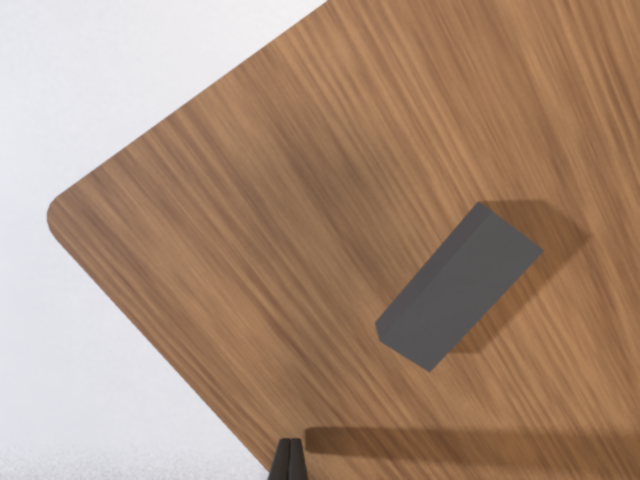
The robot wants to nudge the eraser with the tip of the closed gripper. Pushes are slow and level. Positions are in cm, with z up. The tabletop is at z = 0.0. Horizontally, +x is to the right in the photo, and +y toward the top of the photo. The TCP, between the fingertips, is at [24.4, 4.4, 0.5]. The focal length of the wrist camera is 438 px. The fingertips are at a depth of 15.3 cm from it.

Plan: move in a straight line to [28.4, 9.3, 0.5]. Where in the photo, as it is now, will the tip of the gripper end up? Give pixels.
[416, 327]

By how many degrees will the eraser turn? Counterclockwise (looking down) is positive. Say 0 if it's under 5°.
0

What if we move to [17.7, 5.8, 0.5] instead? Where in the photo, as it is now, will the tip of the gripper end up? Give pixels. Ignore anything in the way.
[92, 420]
